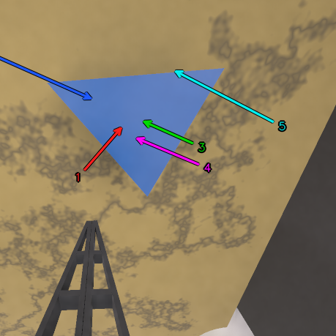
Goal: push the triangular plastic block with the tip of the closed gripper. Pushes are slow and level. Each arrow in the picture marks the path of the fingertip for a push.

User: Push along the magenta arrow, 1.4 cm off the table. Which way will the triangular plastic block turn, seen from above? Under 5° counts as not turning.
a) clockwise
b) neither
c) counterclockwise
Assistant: a

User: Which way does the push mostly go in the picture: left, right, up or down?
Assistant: left
